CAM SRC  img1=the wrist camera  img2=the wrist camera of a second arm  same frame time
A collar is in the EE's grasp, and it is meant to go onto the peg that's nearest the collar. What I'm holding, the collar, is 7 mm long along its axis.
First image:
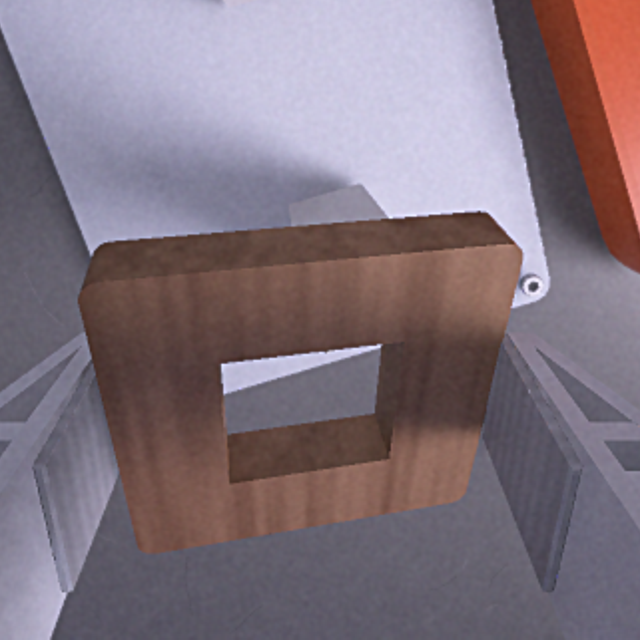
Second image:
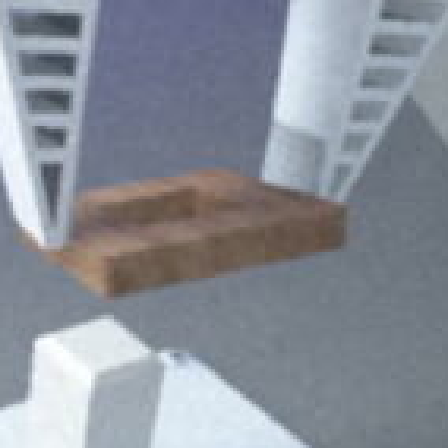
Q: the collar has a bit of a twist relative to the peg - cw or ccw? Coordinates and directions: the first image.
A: cw
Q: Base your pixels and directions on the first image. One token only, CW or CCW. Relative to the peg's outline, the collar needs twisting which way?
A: CCW
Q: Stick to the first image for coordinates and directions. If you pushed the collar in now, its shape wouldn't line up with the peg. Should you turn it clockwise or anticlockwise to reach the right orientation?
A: Turn it anticlockwise.
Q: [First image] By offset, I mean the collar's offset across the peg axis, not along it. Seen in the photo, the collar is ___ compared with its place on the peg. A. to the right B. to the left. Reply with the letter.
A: B
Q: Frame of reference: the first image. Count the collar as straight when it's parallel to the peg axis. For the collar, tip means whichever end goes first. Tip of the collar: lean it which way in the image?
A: Right
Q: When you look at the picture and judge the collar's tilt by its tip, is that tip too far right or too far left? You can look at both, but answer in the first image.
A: The tip is too far left.
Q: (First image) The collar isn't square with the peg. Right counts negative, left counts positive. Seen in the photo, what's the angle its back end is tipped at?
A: -2°
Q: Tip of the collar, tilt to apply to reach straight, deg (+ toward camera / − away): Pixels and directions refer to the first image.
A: -17°
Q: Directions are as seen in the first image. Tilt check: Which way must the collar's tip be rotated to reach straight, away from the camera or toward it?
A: The tip must be rotated 17° away from the camera.
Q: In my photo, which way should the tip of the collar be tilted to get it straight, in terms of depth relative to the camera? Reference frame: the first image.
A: Away from the camera
